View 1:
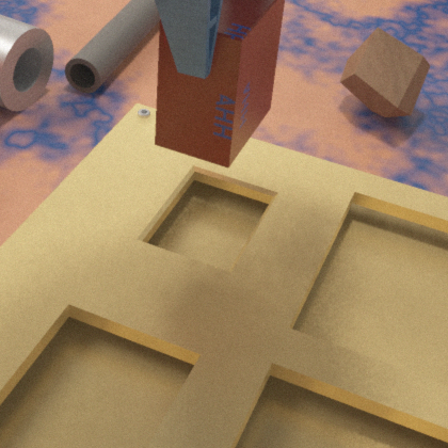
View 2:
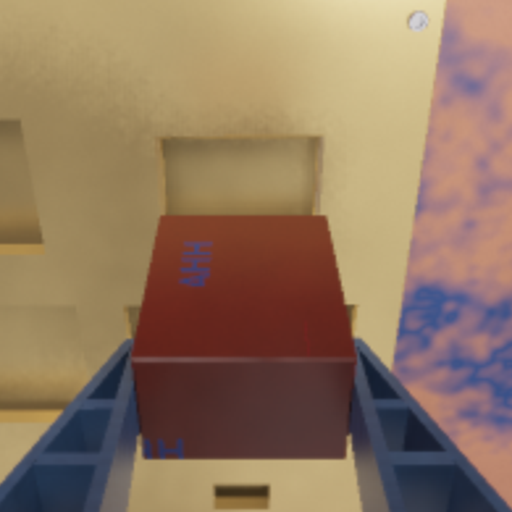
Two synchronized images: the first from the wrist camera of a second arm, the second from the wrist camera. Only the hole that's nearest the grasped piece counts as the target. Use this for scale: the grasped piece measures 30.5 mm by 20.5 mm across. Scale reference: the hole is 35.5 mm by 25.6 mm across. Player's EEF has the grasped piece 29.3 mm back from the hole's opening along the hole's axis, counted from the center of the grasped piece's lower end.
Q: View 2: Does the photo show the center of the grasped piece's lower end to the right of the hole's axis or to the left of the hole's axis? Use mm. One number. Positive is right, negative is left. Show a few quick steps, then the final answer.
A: Leading end at (243, 259), hole at (239, 190)
Gap along the axis ≈ 29.3 mm
Pushed straight in, it lands at (243, 184)
Its miss has a component of 3.4 px right
Scale that way ≈ 4.33 px/mm
Offset = 3.4 / 4.33 = 0.8 mm
Answer: +0.8
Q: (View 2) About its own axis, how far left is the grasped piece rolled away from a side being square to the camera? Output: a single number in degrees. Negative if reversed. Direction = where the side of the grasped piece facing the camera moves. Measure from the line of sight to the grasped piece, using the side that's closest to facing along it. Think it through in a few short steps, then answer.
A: Across its leading end, its midline runs from (166, 260) to (320, 259)
Square to the camera, that would run from (166, 260) to (320, 259)
So it's rolled about 0°
Answer: 0
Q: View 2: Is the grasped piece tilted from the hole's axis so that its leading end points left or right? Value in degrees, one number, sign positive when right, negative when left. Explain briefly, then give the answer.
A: Leading end at (243, 259)
30 mm back along its center line: (243, 377)
If it were straight, that would be at (243, 377)
The difference has a component of 0.1 px right
At about 6.64 px/mm, that's 0.1 / 6.64 = 0.0 mm
Its rear end leans asin(0.0 / 30) = 0° that way
Answer: 0
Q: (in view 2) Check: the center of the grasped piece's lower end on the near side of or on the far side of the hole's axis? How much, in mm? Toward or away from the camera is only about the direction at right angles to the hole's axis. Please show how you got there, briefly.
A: View 2: leading end at (243, 259), hole at (239, 190)
View 1: leading end at (214, 127), hole at (210, 215)
Let g be the gap along the axis, d the offset away from view 2's camera, and s the offset to the right in view 2
s ≈ 0.8 mm
In view 2 it looks 13.3 mm out along the axis: 0.5 g + 0.87 d = 13.3
In view 1 it looks 23.2 mm out along the axis: 0.76 g - 0.22 d + 0.61 s = 23.2
Solving: g = 29.4 mm, d = -1.6 mm
Answer: 1.6 mm to the near side
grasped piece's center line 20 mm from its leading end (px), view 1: (220, 62)
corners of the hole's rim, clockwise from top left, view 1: (195, 168), (274, 193), (228, 268), (142, 238)
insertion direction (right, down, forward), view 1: [-0.07, 0.81, 0.58]
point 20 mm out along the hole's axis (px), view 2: (239, 238)
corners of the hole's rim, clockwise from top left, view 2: (159, 140), (319, 139), (313, 236), (166, 236)
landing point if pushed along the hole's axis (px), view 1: (207, 211)
